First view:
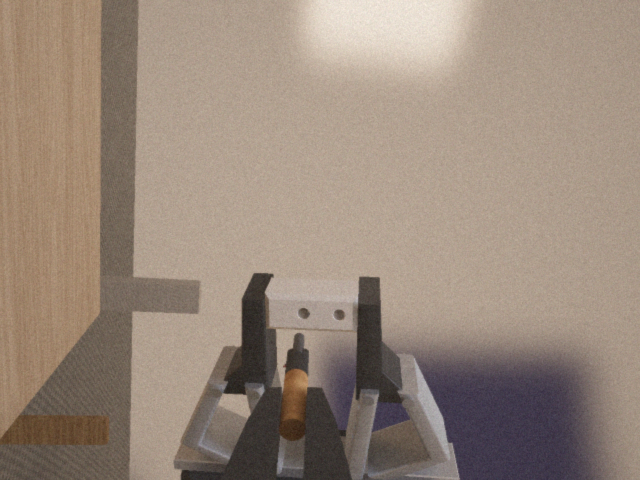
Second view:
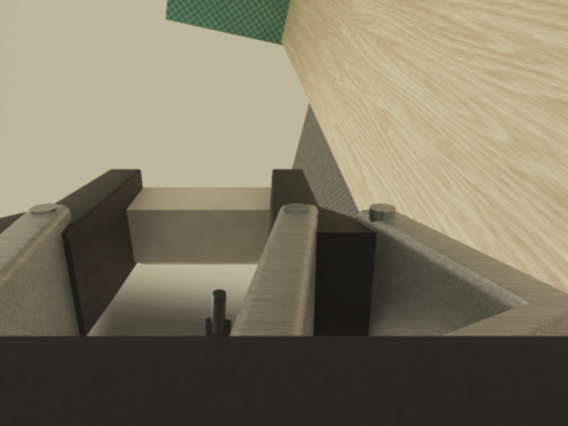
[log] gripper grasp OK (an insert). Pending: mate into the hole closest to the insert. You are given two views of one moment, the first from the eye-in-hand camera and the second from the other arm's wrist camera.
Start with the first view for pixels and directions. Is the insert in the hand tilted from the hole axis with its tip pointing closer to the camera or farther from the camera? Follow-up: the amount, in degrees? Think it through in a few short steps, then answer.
If it were straight, the insert would be seen about 30° from end-on
It's seen about 31° from end-on
Its back end leans 31 - 30 = 1° farther from the camera, so its tip points closer to the camera
Final answer: 1 deg closer
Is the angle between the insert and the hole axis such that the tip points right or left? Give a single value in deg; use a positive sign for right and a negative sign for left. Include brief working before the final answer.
Tip at (299, 337)
30 mm back along its center line: (295, 390)
If it were straight, that would be at (286, 386)
The difference has a component of 9.5 px right
At about 3.38 px/mm, that's 9.5 / 3.38 = 2.8 mm
Its back end leans asin(2.8 / 30) = 5° that way, so its tip points left
Final answer: -5
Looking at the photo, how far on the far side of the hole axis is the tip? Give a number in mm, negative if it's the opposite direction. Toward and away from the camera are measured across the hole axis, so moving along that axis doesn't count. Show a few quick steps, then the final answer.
The first view: tip at (299, 337), hole at (303, 313)
The second view: tip at (219, 292), hole at (218, 253)
Let g be the gap along the axis, d the offset away from the first view's camera, and s the offset to the right in the first view
s ≈ 0.7 mm
In the first view it looks 8.3 mm out along the axis: 0.46 g + 0.89 d = 8.3
In the second view it looks 10.6 mm out along the axis: 0.87 g + 0.49 d + 0.04 s = 10.6
Solving: g = 9.7 mm, d = 4.3 mm
Final answer: 4.3
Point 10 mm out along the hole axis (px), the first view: (300, 326)
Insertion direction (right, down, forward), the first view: [0.09, -0.31, 0.95]
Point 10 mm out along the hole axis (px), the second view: (220, 284)
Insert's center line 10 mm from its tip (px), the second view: (218, 323)
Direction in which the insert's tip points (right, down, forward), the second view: [0.09, -0.92, -0.39]
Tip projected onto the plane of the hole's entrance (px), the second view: (217, 261)
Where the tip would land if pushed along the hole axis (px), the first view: (302, 324)
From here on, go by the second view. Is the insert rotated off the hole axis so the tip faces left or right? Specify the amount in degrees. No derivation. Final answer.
5 deg right
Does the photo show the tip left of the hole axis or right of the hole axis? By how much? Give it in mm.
0.3 mm left
